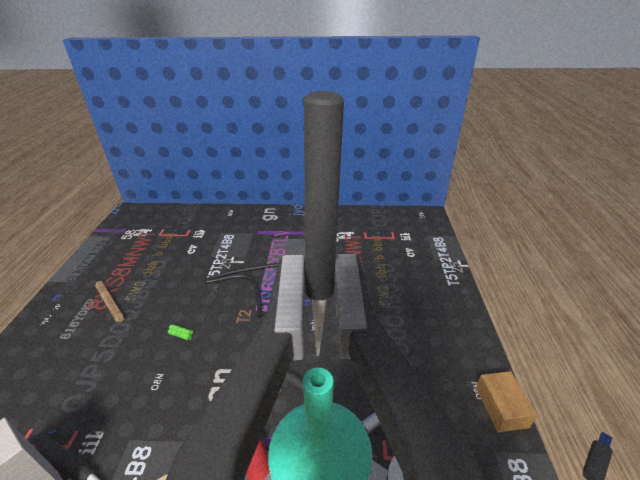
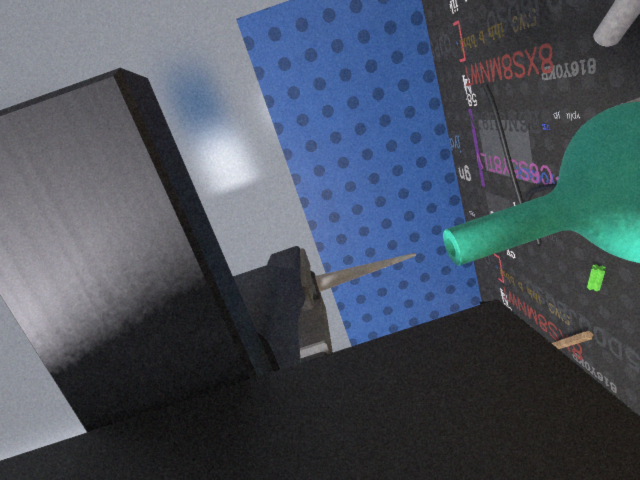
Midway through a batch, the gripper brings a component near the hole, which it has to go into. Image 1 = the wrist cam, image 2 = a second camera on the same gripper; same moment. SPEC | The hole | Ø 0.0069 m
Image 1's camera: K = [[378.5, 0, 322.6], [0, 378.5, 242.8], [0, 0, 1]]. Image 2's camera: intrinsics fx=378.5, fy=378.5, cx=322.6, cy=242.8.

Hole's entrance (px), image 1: (318, 380)
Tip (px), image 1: (317, 355)
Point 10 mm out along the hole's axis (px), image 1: (317, 366)
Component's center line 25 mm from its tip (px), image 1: (318, 314)
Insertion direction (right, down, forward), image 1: [0.01, 0.80, 0.60]
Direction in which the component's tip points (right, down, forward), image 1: [-0.02, 0.81, 0.59]
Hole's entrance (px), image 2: (451, 247)
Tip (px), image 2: (415, 254)
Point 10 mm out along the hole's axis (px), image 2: (424, 256)
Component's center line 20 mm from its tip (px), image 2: (362, 270)
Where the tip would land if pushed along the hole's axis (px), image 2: (446, 243)
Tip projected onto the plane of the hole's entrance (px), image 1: (318, 371)
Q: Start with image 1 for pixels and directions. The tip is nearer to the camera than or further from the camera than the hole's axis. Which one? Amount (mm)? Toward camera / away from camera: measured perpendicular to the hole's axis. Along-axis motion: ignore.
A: 4.5 mm further
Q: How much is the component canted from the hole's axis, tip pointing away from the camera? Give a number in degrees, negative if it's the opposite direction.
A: -1
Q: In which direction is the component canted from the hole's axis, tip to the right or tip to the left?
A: Left
